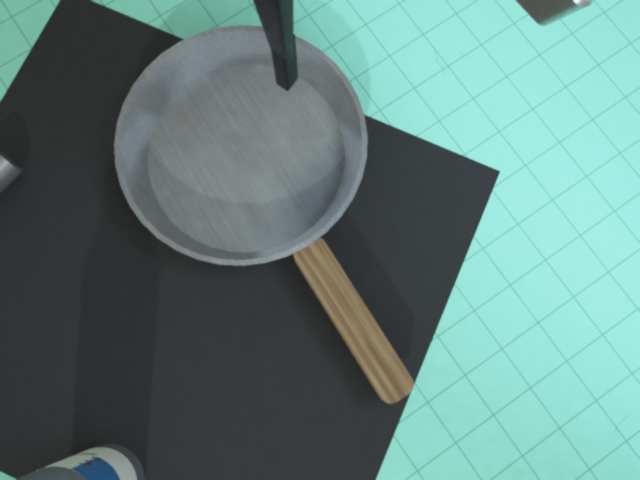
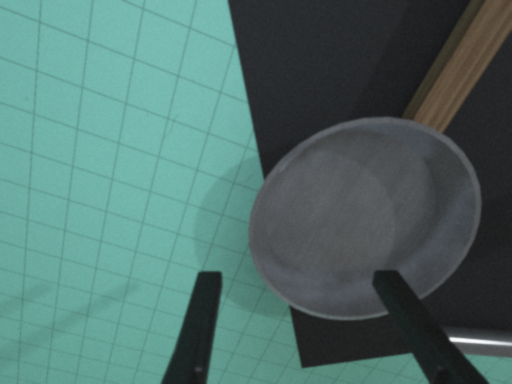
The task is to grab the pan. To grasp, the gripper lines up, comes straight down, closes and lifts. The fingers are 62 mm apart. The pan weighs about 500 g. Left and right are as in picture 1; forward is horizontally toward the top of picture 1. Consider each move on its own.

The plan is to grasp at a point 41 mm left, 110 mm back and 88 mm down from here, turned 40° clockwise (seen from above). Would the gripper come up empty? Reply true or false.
true

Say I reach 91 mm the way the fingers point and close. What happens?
It swings in the fingers, since they grip too far from its center of mass.
